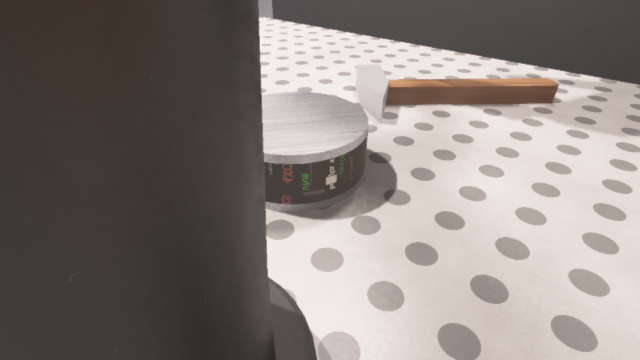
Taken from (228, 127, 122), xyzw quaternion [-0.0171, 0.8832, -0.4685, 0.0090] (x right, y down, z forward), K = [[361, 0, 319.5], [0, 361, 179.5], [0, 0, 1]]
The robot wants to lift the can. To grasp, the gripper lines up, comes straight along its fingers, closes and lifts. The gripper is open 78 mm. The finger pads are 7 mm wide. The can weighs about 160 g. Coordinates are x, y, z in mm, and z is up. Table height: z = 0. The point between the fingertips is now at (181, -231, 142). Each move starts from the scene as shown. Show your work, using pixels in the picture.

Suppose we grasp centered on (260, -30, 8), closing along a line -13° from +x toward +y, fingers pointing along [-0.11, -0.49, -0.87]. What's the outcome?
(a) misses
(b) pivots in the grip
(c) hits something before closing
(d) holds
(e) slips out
Open fingertips: (207, 179) and (343, 202)
Their height above the table: 8 mm
Way in: clear.
The fingers overlap it by 19 mm from their tips.
They meet a corner or a slope.
That's too steep for friction to hold.
Answer: e

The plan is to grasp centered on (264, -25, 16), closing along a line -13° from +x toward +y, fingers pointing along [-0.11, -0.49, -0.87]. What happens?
Open fingertips: (195, 173) and (335, 195)
Their height above the table: 16 mm
Way in: clear.
The fingers overlap it by 8 mm from their tips.
They only catch its edge, so the first finger pushes it aside.
Answer: A finger catches its edge, and pushes it aside.
